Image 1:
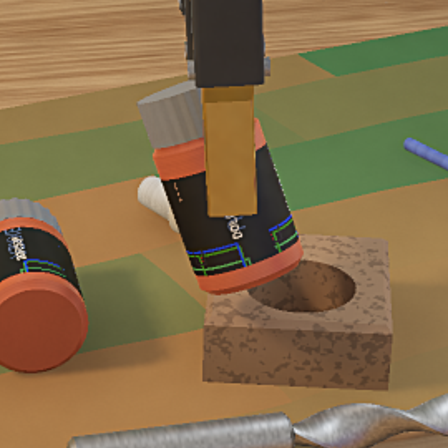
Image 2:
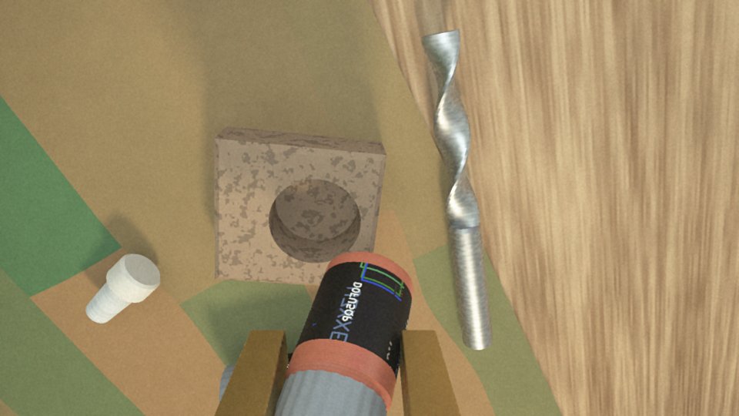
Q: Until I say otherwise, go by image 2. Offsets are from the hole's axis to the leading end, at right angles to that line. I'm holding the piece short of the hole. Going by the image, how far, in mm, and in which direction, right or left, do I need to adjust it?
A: 18 mm, left

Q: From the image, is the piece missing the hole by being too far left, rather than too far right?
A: No

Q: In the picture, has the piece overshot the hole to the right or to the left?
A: It has overshot to the right.

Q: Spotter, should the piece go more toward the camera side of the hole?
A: Yes

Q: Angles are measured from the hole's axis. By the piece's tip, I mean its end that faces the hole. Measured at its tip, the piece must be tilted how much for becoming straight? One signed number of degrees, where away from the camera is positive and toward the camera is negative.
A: +20°

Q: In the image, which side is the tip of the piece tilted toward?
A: Right

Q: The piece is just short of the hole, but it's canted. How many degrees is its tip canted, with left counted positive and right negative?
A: -17°

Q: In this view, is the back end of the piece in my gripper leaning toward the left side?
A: Yes
